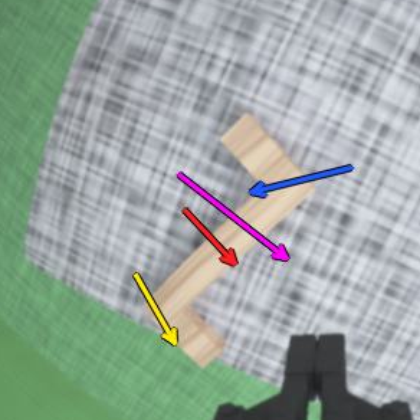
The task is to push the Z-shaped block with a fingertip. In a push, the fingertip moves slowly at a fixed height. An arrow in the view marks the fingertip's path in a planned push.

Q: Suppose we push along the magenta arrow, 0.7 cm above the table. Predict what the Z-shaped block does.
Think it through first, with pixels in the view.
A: The push goes from (179, 175) to (286, 258).
In the view, it goes mostly right.
The center of mass is at (221, 250).
The push's line passes above the center of mass.
Pushing right, above the center of mass, turns it clockwise.
Answer: It slides, and turns clockwise by about 30° (seen from above).
